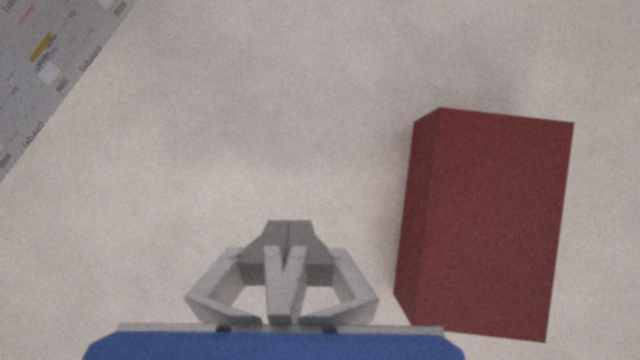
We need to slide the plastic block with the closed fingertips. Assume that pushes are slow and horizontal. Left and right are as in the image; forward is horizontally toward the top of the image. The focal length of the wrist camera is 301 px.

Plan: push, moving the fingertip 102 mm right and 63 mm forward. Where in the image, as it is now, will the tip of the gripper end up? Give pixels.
(514, 95)

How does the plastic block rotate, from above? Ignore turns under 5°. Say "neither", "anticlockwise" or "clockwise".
clockwise
